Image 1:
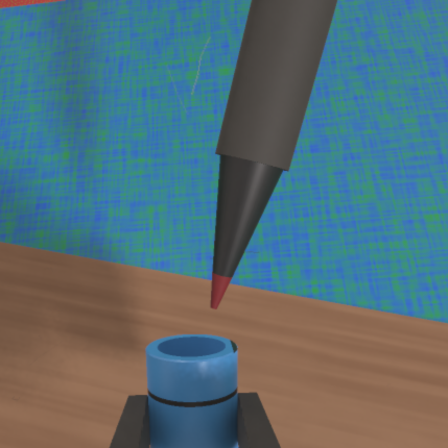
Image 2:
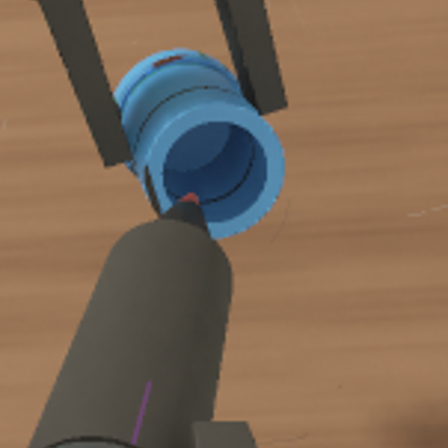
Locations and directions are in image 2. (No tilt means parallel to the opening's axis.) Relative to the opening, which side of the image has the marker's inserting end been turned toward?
Right
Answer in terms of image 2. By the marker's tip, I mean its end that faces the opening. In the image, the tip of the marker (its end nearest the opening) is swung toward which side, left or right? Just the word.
right
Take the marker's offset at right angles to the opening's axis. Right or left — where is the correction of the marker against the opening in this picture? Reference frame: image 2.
Right
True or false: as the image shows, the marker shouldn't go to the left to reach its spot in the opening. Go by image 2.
True
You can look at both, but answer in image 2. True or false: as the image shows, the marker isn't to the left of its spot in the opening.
False
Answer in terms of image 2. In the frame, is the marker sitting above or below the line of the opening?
Below
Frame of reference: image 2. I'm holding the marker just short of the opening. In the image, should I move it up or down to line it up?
up
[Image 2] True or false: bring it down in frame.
False
